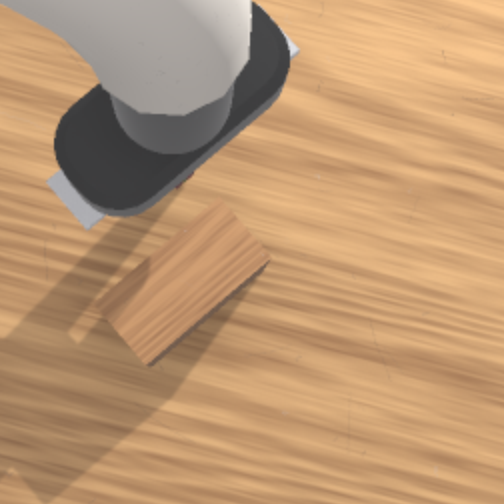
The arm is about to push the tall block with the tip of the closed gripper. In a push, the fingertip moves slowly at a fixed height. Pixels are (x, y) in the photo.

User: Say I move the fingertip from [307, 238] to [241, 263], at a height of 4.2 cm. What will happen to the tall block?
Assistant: It slides along with almost no turn.
